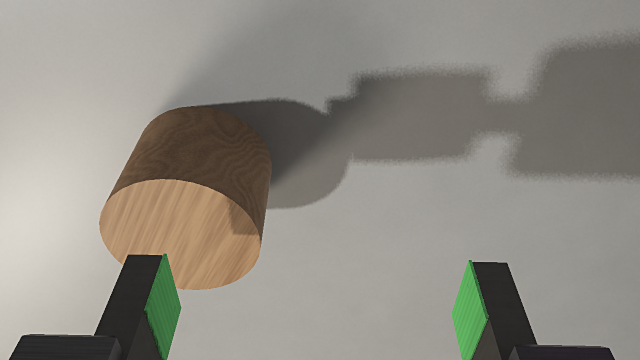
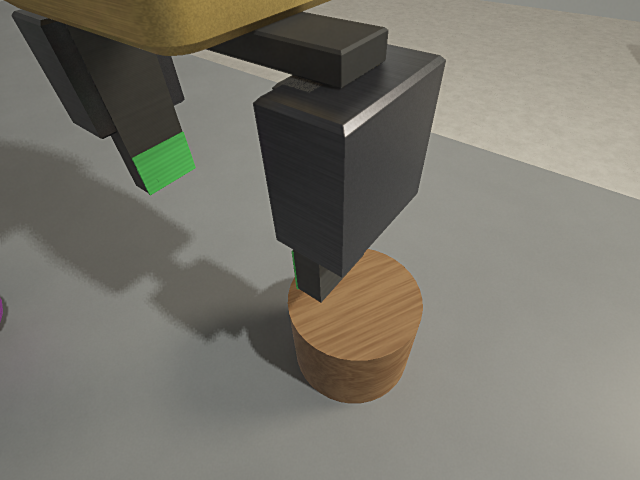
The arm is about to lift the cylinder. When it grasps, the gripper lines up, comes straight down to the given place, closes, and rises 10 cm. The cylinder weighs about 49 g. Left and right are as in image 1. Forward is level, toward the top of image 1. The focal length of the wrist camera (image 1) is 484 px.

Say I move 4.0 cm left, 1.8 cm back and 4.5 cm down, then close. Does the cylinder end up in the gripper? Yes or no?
Yes

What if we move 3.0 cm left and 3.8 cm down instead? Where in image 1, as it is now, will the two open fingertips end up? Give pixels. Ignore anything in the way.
[111, 186] and [342, 191]

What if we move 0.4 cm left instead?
[158, 281] and [442, 287]

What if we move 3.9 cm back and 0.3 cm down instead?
[200, 351] and [435, 356]
